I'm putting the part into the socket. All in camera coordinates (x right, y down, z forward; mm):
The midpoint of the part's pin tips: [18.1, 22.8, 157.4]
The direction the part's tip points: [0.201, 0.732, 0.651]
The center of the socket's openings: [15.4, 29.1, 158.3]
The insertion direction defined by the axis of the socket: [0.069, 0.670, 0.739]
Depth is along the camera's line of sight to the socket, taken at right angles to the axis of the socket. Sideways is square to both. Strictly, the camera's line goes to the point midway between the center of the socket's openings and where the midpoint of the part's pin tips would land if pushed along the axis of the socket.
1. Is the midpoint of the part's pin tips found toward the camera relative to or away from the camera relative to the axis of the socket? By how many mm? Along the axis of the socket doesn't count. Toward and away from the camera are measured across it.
Away, 4.3 mm
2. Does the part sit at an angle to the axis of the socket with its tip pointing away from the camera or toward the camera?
Toward
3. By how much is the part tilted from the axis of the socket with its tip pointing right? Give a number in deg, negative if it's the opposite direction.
8
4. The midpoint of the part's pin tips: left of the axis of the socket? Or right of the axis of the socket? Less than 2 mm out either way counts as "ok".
Right
